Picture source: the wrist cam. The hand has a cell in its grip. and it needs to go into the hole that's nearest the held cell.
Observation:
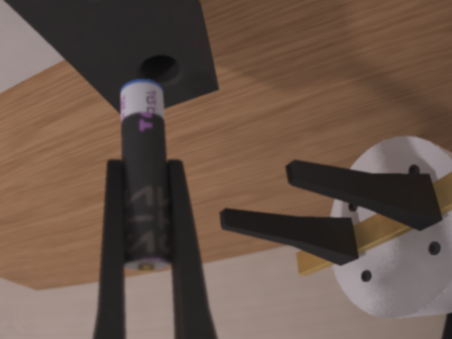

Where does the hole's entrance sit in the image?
(160, 72)

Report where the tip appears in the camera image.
(141, 90)

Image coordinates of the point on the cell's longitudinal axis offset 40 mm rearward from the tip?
(145, 247)

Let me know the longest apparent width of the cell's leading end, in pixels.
40 px

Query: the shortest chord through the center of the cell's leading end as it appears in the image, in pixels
23 px

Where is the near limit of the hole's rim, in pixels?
(159, 57)

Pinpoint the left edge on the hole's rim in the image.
(140, 73)

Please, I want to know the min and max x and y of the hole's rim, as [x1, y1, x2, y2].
[140, 57, 180, 85]

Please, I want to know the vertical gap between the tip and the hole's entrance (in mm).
9.5 mm

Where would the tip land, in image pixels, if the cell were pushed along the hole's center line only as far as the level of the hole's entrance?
(140, 64)

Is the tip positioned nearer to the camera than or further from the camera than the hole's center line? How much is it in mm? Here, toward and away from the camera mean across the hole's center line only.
Nearer, 3.6 mm

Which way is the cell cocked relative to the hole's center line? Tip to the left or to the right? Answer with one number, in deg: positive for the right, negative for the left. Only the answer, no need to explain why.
1

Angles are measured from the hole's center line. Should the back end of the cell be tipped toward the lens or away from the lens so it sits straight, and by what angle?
Toward the lens, 5°

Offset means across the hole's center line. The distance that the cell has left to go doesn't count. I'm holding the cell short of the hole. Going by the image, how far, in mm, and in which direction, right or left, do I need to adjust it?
5.2 mm, right

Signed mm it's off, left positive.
5.2 mm
